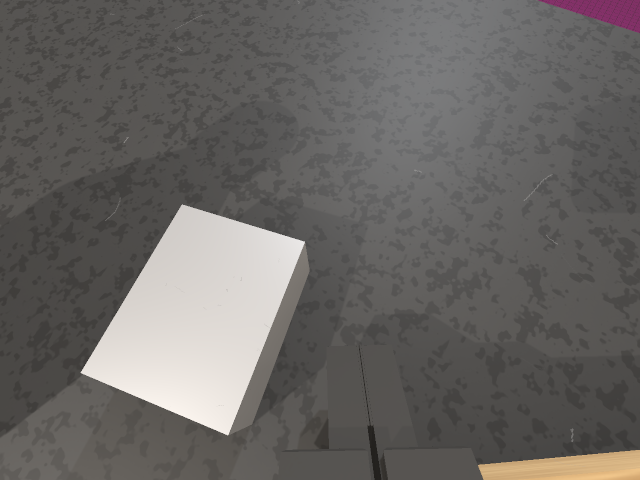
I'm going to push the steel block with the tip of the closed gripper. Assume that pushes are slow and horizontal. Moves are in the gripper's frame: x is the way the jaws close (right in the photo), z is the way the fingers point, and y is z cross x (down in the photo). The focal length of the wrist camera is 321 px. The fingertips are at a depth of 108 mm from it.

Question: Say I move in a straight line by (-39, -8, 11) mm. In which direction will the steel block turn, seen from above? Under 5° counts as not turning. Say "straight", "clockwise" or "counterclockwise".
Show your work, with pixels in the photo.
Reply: The push goes from (358, 362) to (244, 323).
In the photo, it goes mostly left.
The center of mass is at (216, 312).
The push's line passes through the center of mass.
Pushing left, through the center of mass, slides it with almost no turn.
Answer: straight

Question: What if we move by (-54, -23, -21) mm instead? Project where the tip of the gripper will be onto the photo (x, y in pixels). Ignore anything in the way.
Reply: (149, 371)
